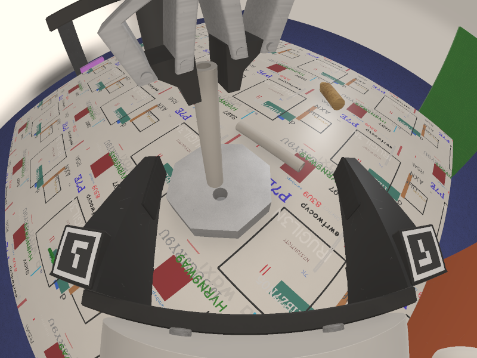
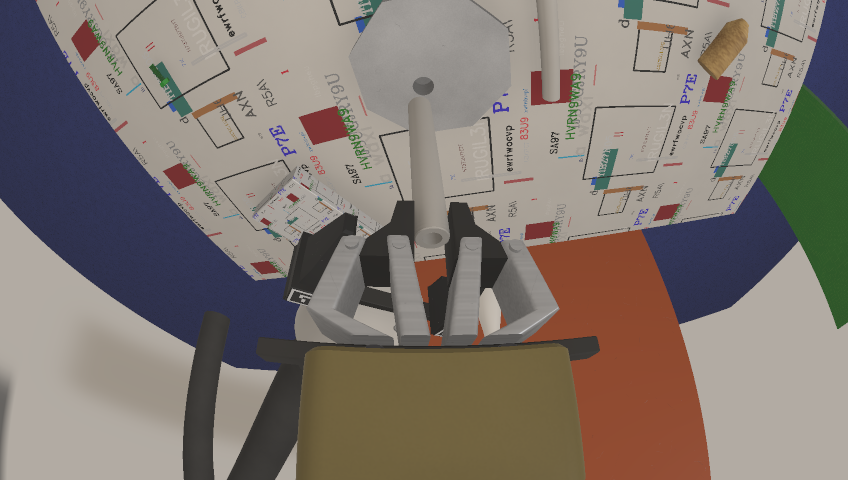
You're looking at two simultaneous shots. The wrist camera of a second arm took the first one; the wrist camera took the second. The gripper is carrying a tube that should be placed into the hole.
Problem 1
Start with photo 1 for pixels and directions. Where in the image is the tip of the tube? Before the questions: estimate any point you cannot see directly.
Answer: (215, 181)
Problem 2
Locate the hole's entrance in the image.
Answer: (220, 194)
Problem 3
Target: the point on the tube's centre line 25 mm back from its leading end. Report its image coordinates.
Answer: (212, 160)
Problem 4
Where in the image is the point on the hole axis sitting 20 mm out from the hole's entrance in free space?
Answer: (217, 181)
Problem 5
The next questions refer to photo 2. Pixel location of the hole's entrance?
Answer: (423, 86)
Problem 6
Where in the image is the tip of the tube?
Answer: (419, 106)
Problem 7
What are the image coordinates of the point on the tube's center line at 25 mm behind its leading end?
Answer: (421, 130)
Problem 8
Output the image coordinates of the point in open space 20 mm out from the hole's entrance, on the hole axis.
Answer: (424, 100)
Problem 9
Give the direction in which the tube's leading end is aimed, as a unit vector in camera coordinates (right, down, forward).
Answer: [-0.06, -0.80, 0.59]
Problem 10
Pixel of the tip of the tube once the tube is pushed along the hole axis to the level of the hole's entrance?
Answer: (418, 87)
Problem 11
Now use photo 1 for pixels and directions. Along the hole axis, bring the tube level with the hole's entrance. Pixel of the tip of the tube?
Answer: (218, 196)
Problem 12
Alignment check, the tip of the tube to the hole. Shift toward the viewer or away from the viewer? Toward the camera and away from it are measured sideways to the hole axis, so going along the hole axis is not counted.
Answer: Away
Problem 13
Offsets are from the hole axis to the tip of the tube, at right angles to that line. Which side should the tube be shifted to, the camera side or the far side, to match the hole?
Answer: The far side, 2 mm.
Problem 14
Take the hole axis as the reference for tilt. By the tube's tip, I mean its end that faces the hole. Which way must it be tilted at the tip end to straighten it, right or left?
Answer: right
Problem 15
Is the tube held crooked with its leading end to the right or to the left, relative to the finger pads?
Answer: Left
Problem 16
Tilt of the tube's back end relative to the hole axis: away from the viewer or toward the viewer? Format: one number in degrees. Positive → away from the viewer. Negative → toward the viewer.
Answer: 1
